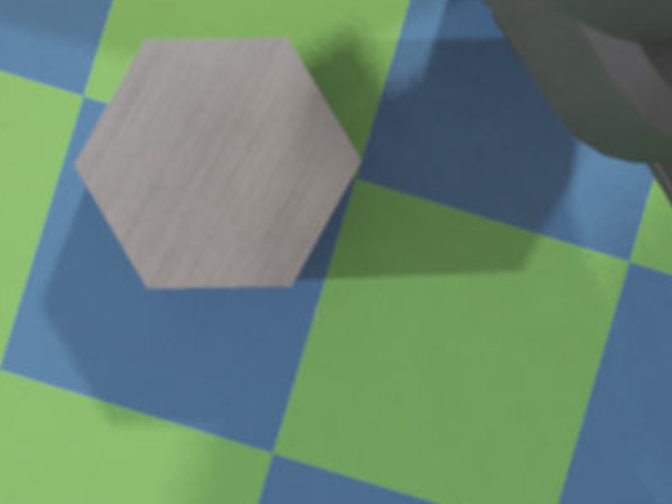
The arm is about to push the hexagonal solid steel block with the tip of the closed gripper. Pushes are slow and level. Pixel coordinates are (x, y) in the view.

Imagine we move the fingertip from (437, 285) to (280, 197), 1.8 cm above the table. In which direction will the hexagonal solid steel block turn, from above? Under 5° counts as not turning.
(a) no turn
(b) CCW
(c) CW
a
